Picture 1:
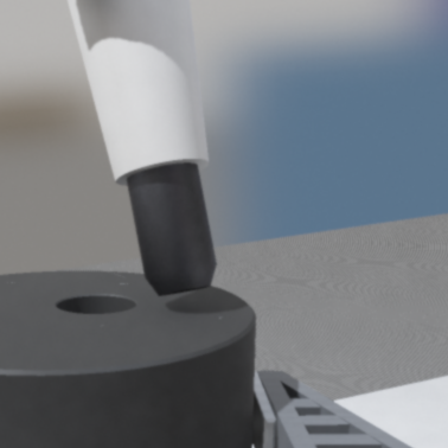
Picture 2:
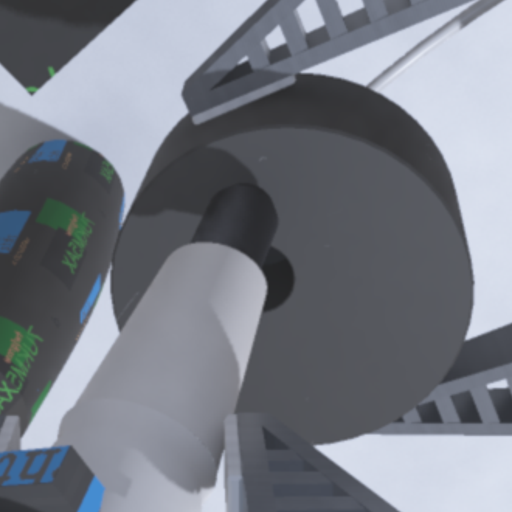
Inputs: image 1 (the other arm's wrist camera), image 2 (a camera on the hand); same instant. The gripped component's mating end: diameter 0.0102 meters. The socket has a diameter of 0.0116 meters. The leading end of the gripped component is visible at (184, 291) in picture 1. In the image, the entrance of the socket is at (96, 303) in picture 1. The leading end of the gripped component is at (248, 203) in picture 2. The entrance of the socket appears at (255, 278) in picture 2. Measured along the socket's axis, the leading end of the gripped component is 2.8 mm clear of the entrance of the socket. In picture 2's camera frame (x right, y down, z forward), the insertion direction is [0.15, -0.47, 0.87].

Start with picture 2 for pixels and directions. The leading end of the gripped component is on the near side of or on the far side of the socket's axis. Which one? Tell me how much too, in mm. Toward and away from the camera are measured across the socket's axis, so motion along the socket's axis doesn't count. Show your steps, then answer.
Picture 2: tip at (248, 203), socket at (255, 278)
Picture 1: tip at (184, 291), socket at (96, 303)
Let g be the gap along the axis, d the offset away from picture 2's camera, and s the offset to the right in picture 2
s ≈ -3.0 mm
In picture 2 it looks -10.3 mm out along the axis: 0.45 g + 0.89 d + 0.02 s = -10.3
In picture 1 it looks 1.5 mm out along the axis: 0.97 g + 0.14 d - 0.2 s = 1.5
Solving: g = 2.8 mm, d = -12.9 mm
=> Near side, 12.9 mm
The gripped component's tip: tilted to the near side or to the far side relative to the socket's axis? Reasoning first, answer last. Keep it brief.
Tip at (248, 203)
50 mm back along its center line: (127, 478)
If it were straight, that would be at (207, 393)
The difference has a component of 114.8 px to the far side
At about 7.66 px/mm, that's 114.8 / 7.66 = 15.0 mm
Its rear end leans asin(15.0 / 50) = 17° that way, so its tip points to the near side
=> Near side
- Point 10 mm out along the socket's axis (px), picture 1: (95, 235)
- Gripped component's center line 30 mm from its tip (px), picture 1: (144, 81)
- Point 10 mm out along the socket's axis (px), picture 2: (249, 309)
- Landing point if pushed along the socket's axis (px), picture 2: (250, 196)
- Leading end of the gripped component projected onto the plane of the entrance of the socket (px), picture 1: (184, 310)
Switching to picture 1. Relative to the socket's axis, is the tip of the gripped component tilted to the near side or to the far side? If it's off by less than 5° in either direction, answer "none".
Near side
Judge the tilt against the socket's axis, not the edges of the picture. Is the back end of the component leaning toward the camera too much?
No
